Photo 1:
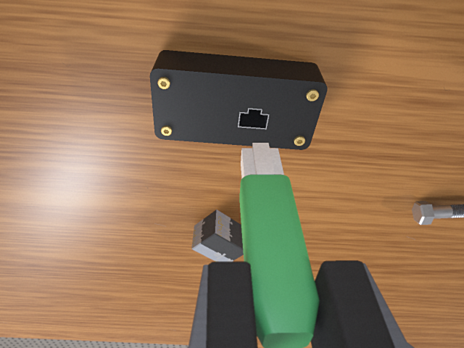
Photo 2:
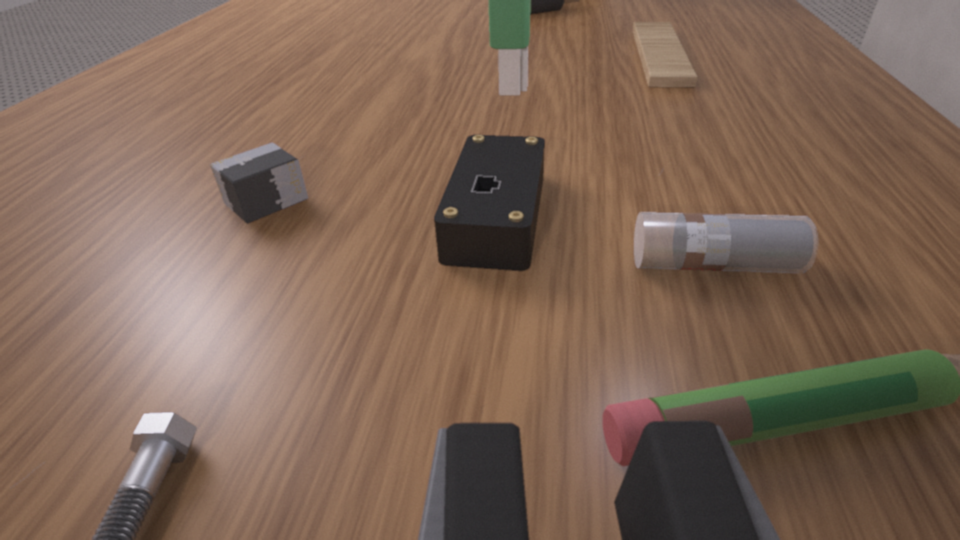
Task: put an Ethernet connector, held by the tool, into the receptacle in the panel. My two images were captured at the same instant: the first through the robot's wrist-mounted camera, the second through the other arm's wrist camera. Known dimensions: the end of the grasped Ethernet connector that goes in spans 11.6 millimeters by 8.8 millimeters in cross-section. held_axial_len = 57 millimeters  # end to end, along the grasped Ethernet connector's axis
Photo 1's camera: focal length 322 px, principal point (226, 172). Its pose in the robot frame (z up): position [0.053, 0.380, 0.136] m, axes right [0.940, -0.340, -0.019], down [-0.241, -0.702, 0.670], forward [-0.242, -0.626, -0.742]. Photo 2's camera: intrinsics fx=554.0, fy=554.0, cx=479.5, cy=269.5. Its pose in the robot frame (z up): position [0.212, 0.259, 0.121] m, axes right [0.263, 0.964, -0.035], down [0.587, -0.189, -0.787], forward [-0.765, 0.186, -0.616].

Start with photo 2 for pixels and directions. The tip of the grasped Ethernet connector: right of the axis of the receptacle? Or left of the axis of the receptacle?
Right
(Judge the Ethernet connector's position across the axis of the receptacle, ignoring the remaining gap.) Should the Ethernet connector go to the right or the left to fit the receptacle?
It should go to the left.
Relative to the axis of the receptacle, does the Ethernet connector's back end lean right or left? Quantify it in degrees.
0°
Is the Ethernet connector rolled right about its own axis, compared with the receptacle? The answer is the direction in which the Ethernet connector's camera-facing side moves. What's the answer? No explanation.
Yes
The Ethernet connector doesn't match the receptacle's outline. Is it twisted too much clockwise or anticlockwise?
anticlockwise
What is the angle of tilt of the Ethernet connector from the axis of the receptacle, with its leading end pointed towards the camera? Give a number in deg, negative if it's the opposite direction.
-2
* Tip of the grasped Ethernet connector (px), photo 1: (258, 155)
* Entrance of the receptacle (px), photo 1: (253, 120)
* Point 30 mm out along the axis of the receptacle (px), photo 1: (256, 166)
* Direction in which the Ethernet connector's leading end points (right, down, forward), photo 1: [-0.02, -0.67, 0.74]
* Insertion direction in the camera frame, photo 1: [0.02, -0.67, 0.74]
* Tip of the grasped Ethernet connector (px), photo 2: (510, 88)
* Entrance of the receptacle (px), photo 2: (483, 184)
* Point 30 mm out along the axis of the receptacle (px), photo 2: (481, 106)
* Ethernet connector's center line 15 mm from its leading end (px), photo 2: (510, 42)
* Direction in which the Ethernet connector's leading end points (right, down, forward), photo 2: [0.04, 0.76, 0.65]
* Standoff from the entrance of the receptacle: 35.9 mm
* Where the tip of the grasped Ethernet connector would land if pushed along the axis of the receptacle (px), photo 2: (510, 184)
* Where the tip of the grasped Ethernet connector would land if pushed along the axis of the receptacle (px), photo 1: (254, 100)
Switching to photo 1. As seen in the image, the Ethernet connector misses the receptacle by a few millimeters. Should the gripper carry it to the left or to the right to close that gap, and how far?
To the left, 1.0 mm
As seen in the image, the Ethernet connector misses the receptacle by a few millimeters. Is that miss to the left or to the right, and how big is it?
To the right, 1.0 mm
